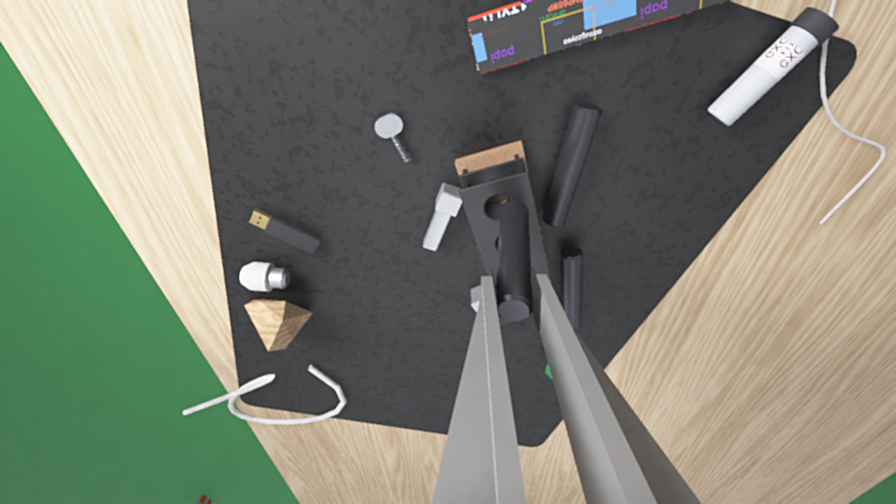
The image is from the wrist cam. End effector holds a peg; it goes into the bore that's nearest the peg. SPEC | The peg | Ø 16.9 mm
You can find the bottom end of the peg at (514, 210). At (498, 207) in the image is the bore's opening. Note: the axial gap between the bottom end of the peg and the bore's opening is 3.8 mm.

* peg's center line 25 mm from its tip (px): (514, 234)

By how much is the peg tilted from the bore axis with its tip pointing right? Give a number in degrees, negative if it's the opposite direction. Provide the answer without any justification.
7

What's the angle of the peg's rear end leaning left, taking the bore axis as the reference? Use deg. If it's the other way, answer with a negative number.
7
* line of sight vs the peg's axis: 32°
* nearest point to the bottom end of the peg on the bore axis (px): (499, 210)
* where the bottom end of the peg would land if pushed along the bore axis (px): (513, 207)
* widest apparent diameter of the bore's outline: 28 px
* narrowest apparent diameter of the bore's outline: 24 px
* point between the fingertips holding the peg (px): (511, 287)
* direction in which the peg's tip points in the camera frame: [0.14, -0.61, 0.78]
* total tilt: 7°
